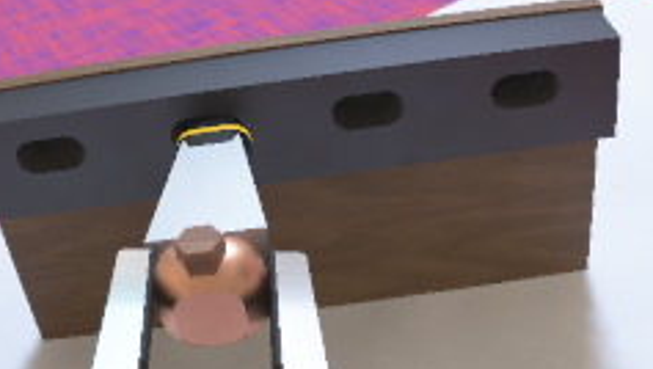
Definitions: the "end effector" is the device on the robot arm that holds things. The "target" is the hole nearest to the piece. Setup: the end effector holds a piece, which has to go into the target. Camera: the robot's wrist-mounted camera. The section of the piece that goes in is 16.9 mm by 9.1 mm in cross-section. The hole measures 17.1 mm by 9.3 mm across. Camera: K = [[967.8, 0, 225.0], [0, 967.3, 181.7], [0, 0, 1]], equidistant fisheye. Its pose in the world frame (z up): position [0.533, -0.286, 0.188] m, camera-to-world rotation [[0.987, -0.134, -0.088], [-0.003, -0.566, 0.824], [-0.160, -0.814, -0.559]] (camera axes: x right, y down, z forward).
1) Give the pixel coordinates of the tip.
[214, 127]
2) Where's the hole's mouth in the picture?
[206, 133]
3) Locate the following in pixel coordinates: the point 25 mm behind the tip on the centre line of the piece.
[213, 188]
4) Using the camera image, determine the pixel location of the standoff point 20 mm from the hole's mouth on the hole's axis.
[205, 181]
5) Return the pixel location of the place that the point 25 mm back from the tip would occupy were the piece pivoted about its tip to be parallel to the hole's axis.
[213, 189]
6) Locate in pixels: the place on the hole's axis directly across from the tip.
[206, 135]
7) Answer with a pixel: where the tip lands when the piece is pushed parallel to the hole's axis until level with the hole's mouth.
[214, 125]
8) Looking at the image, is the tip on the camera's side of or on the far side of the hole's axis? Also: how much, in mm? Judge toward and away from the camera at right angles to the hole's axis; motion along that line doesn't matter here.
2.2 mm to the camera's side
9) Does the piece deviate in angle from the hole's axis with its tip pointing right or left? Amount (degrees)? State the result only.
0°
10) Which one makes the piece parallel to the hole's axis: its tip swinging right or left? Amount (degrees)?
0°
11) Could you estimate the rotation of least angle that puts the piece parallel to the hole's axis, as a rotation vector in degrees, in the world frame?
[0, 0, 0]
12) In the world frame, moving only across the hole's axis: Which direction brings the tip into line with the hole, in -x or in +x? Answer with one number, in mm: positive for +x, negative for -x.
-2.1
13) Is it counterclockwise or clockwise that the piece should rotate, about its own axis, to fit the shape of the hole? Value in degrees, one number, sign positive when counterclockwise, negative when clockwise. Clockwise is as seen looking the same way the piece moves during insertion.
0
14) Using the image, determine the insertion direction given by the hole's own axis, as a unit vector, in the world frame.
[0.00, 1.00, 0.00]
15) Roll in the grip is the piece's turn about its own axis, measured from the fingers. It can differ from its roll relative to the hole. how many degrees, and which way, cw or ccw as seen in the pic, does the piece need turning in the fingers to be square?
10° cw
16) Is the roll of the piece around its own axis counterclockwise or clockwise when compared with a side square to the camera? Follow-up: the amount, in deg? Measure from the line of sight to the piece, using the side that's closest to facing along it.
10° counterclockwise
